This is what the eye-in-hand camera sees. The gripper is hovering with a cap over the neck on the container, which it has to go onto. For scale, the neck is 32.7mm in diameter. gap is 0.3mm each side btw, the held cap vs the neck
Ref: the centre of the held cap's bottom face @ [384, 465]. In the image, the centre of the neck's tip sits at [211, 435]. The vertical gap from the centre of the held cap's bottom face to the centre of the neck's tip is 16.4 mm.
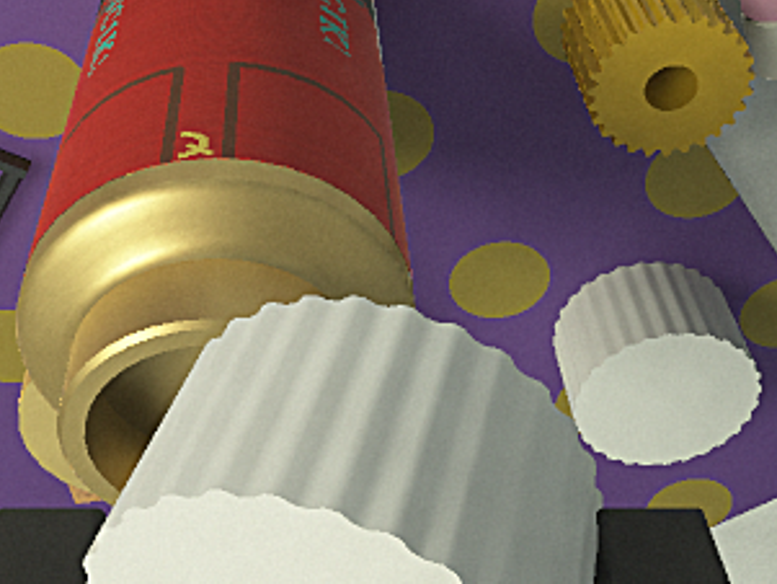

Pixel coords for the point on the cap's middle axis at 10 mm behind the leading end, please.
[350, 564]

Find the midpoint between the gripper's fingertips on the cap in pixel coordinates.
[350, 541]

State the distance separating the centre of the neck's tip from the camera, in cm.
13.2 cm

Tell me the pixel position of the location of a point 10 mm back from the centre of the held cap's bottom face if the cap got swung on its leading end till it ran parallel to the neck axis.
[394, 571]

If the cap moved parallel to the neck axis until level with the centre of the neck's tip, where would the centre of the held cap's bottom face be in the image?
[372, 325]

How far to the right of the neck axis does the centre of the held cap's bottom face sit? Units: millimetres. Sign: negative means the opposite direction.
16.7

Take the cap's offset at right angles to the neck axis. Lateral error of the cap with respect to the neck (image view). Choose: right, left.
Right

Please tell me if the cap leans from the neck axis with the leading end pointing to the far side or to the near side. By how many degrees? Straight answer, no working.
Far side, 1 deg

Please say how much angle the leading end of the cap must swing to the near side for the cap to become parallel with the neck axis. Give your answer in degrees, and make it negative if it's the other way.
1

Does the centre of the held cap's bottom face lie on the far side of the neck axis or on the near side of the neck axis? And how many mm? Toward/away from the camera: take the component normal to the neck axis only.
Near side, 15.5 mm

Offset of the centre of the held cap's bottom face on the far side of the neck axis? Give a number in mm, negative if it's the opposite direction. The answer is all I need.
-15.5

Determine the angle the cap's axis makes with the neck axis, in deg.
20 deg
